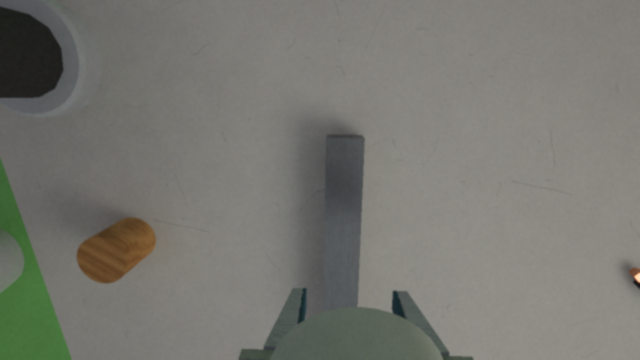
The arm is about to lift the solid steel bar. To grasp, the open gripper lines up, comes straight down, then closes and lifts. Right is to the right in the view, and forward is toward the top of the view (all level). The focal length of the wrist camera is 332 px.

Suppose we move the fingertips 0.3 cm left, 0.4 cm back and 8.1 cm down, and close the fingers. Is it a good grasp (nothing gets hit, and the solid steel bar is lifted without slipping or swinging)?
No.

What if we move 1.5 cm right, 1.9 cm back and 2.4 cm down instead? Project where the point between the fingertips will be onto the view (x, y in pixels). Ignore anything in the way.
(371, 303)

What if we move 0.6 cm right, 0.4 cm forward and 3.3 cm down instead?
(356, 263)

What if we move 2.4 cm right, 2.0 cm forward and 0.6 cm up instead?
(398, 271)

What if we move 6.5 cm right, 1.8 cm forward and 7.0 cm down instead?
(434, 221)
